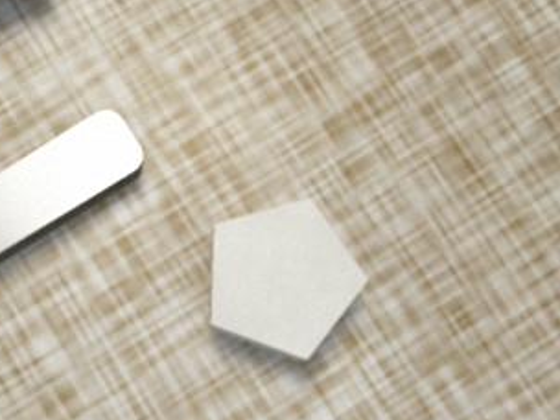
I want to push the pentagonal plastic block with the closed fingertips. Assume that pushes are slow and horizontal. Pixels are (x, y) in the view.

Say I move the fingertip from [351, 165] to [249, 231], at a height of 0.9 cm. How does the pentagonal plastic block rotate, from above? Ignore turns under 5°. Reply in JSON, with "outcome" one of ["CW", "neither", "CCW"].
{"outcome": "CCW"}
